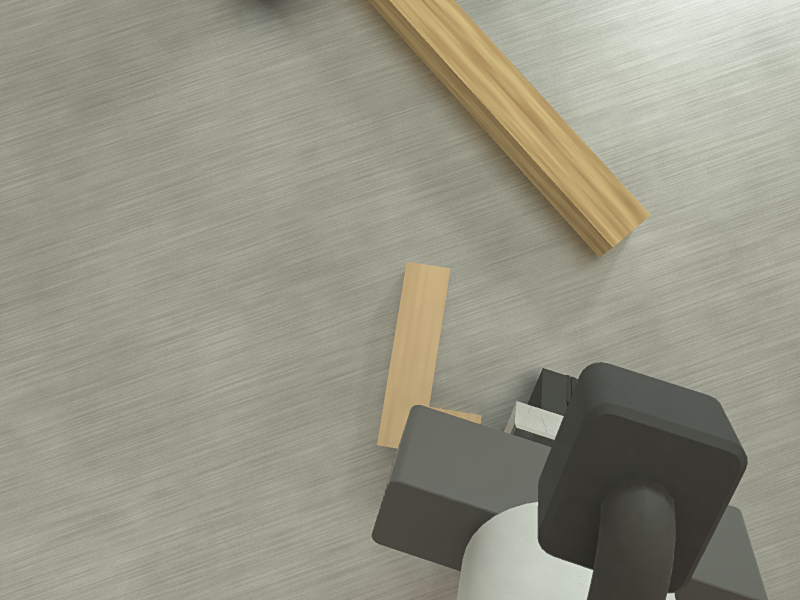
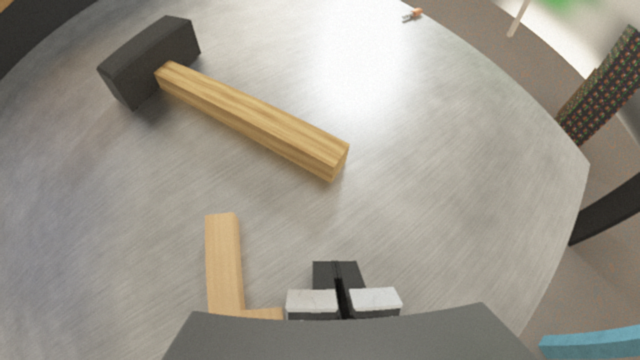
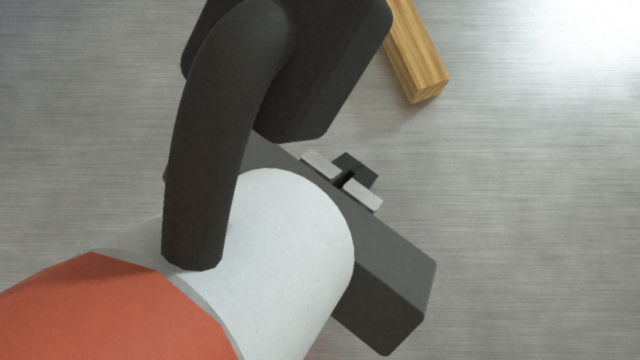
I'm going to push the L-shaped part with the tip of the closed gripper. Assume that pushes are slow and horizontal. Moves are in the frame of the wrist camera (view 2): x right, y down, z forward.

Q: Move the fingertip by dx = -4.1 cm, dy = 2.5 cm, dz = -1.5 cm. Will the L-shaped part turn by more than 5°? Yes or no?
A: Yes

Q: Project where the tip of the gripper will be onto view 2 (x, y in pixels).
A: (262, 323)

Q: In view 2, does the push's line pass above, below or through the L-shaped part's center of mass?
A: Below it

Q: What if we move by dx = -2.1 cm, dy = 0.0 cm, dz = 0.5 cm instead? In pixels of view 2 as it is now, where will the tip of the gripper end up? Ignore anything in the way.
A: (298, 272)

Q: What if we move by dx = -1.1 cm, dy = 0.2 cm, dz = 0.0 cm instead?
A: (315, 278)

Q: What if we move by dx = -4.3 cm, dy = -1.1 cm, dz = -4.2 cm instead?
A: (239, 285)
